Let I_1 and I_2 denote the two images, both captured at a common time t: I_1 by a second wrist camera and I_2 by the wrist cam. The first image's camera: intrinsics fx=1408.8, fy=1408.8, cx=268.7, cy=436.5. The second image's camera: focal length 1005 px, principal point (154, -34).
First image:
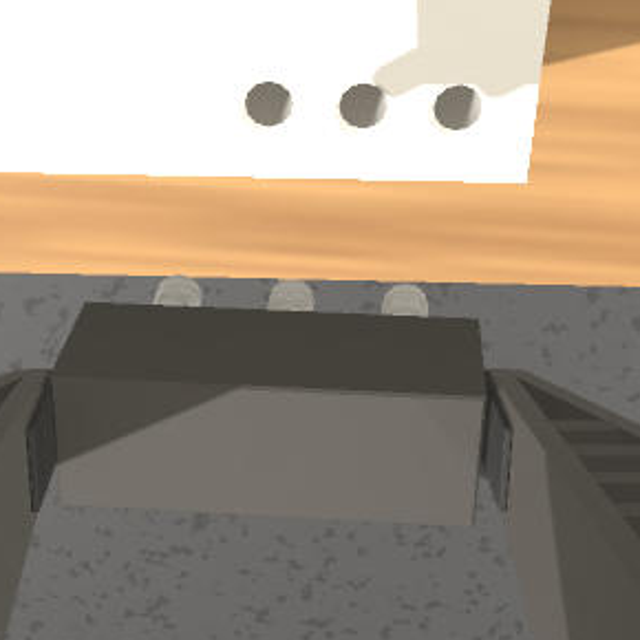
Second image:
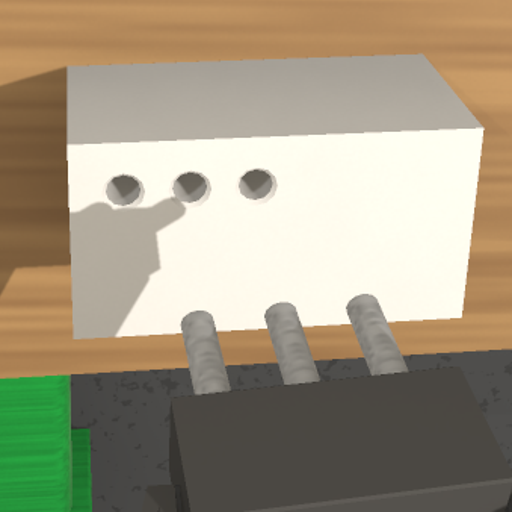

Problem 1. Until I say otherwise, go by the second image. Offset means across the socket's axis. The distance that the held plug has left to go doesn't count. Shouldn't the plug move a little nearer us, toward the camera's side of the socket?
No

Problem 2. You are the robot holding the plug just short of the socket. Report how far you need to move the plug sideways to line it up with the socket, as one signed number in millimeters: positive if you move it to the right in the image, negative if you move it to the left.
-8.9 mm

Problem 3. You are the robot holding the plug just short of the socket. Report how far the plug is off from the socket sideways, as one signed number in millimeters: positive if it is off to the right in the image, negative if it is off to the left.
+8.9 mm

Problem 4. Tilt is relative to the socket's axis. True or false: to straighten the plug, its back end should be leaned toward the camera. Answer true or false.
true
